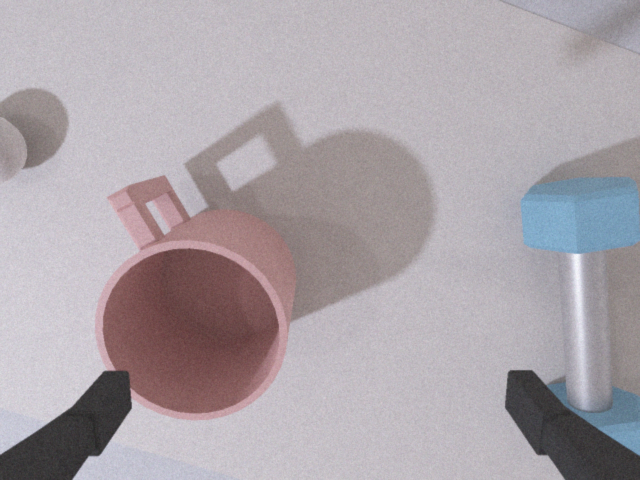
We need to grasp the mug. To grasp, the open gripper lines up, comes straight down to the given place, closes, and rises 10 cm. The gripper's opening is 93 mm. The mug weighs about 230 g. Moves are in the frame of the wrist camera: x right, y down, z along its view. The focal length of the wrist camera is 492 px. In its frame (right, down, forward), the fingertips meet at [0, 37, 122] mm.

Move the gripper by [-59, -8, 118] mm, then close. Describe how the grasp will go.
It's held firmly, and lifts cleanly.
